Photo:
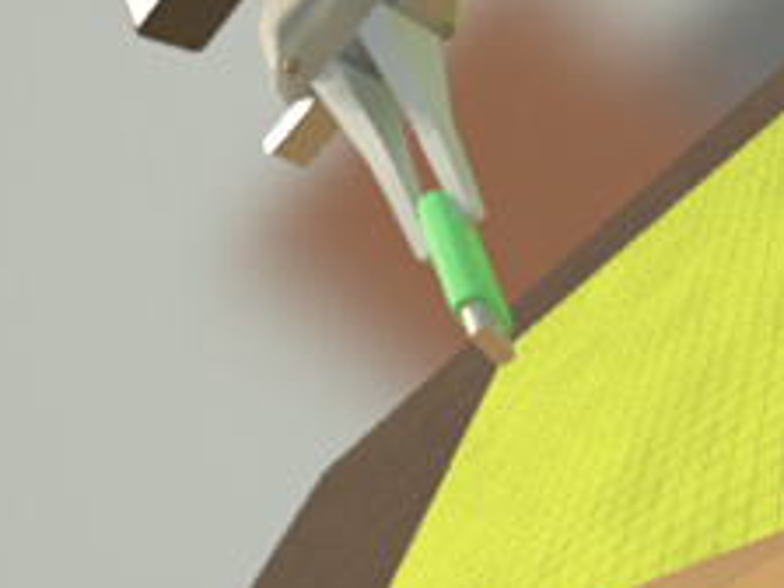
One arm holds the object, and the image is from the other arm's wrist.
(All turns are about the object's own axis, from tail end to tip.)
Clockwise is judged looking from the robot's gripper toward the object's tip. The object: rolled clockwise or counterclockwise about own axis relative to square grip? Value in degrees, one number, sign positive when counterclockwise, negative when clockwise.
17.7
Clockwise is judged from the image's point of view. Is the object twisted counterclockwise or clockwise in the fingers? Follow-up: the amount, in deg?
Clockwise, 17.7°
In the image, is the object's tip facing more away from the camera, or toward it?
Toward
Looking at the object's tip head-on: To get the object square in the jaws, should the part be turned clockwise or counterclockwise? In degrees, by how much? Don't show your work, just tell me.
Counterclockwise, 17.7°
